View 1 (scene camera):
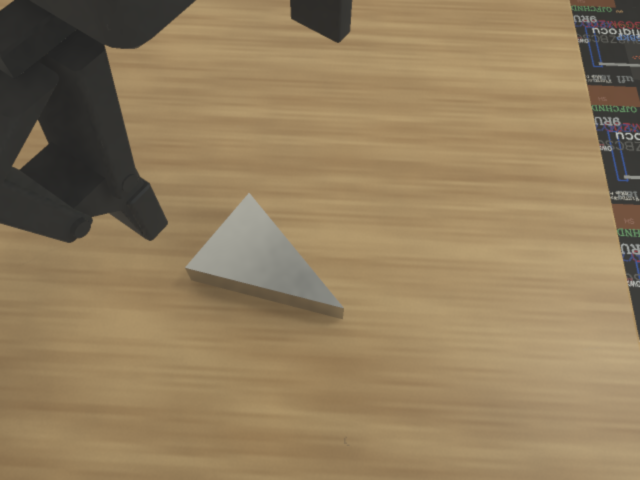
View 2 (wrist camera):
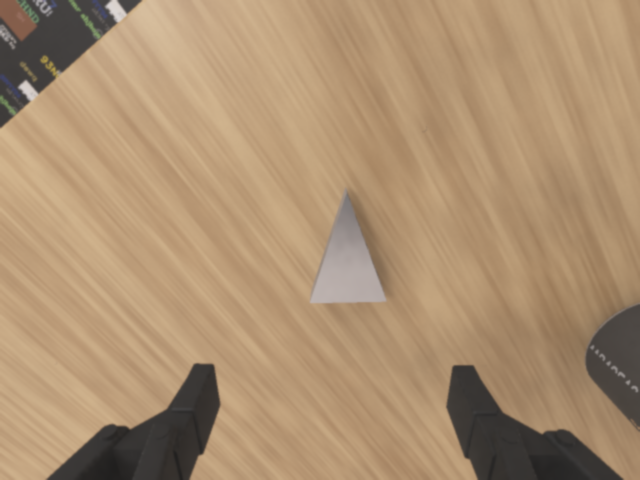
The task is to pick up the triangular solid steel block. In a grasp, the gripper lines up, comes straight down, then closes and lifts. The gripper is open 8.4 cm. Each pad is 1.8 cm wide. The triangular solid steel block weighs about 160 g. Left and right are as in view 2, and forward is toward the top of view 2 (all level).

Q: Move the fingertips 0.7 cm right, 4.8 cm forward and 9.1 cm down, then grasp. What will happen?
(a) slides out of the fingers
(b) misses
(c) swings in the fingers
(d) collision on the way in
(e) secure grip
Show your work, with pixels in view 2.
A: Open fingertips: (268, 193) and (422, 192)
Their height above the table: 0.3 cm
Way in: clear.
The fingers overlap it by 1.1 cm from their tips.
Width at the pads: 0.7 cm
Once gripped, the pads press on it about 20° from head-on.
Weight: about 160 g
Center of mass: (347, 263), 3.8 cm horizontally from the middle of where it's gripped
The pads can hold that.
Answer: e

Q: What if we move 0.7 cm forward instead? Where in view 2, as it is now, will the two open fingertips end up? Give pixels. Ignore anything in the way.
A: (215, 370) and (450, 372)

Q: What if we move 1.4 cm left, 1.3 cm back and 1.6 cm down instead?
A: (200, 380) and (400, 381)

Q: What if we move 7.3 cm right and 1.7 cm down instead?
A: (407, 357) and (619, 358)

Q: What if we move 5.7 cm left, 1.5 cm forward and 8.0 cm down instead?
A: (154, 254) and (304, 254)

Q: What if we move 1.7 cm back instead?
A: (222, 418) and (442, 421)

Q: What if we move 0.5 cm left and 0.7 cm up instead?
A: (198, 400) and (441, 402)

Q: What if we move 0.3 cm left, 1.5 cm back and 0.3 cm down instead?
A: (216, 409) and (433, 412)
